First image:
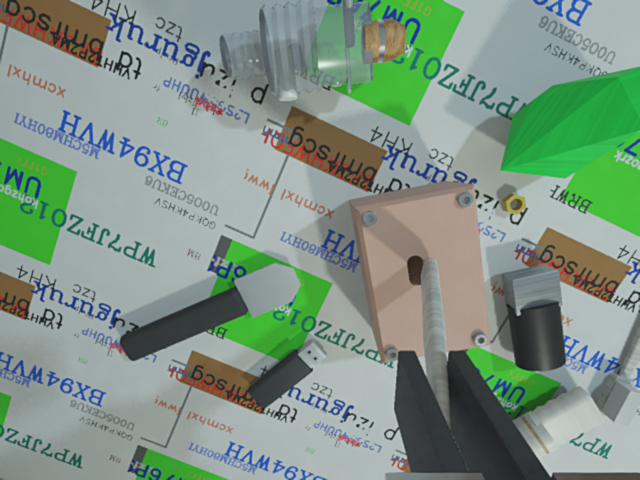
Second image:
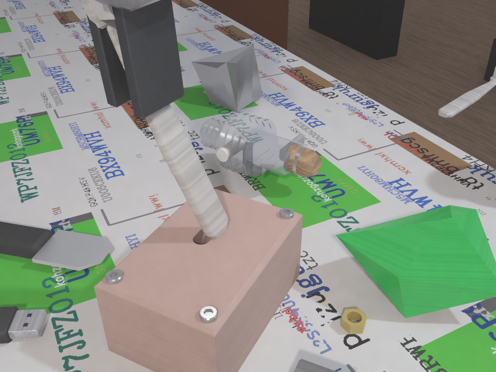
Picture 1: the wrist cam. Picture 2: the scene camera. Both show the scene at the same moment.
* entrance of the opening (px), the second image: [206, 234]

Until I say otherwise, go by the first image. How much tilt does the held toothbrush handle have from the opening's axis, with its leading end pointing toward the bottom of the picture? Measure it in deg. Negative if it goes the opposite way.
-14.0

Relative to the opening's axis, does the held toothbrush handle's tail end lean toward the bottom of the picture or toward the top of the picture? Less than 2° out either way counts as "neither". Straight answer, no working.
down
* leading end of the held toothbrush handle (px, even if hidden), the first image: [428, 264]
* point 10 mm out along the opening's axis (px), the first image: [422, 277]

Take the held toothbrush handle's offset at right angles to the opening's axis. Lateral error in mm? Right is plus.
4.8 mm

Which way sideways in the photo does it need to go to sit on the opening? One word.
left
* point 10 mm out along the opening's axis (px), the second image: [204, 214]
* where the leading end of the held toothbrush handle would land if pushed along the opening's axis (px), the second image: [219, 234]
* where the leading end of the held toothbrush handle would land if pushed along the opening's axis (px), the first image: [427, 263]
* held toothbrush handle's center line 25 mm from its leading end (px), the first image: [430, 297]

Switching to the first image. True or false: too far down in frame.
False

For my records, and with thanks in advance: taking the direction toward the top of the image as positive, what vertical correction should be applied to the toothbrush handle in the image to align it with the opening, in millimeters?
-3.2 mm

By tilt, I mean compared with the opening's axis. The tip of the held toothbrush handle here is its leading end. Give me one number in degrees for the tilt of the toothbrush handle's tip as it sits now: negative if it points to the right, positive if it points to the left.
-12.9°

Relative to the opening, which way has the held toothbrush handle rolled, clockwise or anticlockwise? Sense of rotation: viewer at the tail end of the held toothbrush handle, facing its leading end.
clockwise

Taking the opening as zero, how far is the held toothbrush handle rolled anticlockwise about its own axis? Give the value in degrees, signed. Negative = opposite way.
-16.5
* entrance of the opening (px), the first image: [416, 270]
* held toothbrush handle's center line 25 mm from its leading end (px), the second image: [196, 186]
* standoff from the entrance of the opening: 1.2 mm
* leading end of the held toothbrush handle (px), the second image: [219, 232]

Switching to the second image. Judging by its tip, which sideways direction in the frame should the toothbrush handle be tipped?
Left
